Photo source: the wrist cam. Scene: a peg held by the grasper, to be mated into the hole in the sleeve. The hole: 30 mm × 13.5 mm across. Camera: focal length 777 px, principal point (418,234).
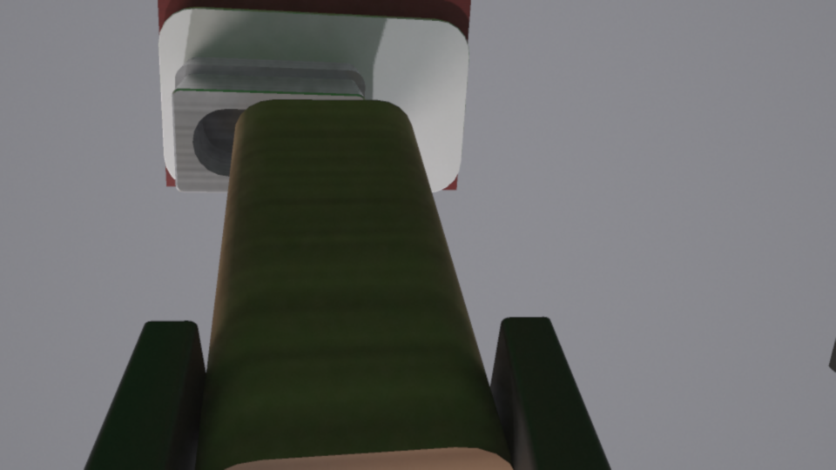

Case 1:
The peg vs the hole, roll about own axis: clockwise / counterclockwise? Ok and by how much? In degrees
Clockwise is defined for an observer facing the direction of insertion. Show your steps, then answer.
Across its tip, its midline runs from (235,136) to (411,135)
Matched to the hole, that would run from (235,133) to (411,138)
So it's rolled about 2° counterclockwise
Final answer: counterclockwise, 2°
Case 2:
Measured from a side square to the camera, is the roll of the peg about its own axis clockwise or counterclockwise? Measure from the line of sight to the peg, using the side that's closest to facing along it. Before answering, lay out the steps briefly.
Across its tip, its midline runs from (235,136) to (411,135)
Square to the camera, that would run from (236,142) to (411,129)
So it's rolled about 5° clockwise
Final answer: clockwise
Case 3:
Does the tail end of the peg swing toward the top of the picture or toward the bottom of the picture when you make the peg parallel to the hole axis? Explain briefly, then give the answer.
Tip at (325,136)
50 mm back along its center line: (343,334)
If it were straight, that would be at (349,232)
The difference has a component of 107.6 px toward the bottom of the picture
At about 8.3 px/mm, that's 107.6 / 8.3 = 13.0 mm
Its tail end leans asin(13.0 / 50) = 15° that way, so its tip points toward the top of the picture
Final answer: up
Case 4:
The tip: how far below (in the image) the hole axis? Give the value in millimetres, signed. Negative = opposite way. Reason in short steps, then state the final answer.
Tip at (325,136), hole at (270,144)
Gap along the axis ≈ 24.8 mm
Pushed straight in, it lands at (318,110)
Its miss has a component of 32.3 px toward the top of the picture
Scale that way ≈ 5.02 px/mm
Offset = 32.3 / 5.02 = 6.4 mm
Final answer: -6.4
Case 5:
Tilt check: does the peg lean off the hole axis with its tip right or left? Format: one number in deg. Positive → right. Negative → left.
+1
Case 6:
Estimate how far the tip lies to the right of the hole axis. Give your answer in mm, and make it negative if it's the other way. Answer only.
+9.7
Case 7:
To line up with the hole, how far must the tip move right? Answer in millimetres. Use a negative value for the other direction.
-9.7
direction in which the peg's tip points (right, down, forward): [-0.14, -0.56, 0.82]
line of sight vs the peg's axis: 27°
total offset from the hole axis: 11.6 mm
